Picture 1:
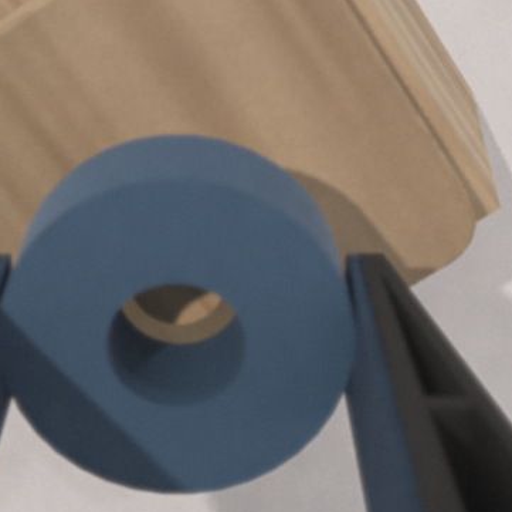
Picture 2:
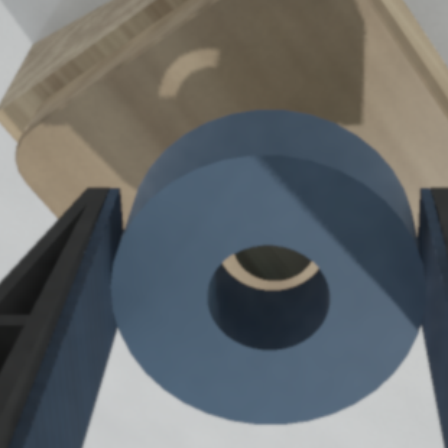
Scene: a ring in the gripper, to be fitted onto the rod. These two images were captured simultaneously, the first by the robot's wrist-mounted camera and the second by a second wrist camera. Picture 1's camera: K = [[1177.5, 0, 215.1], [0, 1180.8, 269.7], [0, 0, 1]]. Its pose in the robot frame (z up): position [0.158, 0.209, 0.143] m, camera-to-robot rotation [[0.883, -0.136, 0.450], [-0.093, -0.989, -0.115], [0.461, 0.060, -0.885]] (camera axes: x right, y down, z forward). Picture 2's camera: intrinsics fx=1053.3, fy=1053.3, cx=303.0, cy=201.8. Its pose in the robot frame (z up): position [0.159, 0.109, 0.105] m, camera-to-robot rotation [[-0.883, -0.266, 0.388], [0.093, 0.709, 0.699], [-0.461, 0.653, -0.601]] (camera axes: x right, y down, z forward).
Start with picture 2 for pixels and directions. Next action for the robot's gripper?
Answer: It's lined up and straight, so guide it straight on.
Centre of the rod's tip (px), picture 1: [177, 282]
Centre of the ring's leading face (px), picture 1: [179, 287]
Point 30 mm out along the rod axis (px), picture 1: [165, 452]
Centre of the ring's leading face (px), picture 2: [271, 241]
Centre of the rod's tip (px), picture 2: [274, 245]
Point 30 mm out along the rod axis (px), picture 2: [265, 411]
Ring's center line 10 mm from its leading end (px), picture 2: [269, 288]
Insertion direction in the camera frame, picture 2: [0.00, -0.44, 0.90]
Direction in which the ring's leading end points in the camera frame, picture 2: [0.00, -0.44, 0.90]
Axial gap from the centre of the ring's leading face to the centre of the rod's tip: 0.1 mm
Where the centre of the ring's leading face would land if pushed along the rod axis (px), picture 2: [271, 241]
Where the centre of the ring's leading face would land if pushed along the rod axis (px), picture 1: [179, 286]
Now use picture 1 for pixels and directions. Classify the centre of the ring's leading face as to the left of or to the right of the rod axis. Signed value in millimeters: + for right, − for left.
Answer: 0.3
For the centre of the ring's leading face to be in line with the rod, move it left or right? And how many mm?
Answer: Left, 0.3 mm
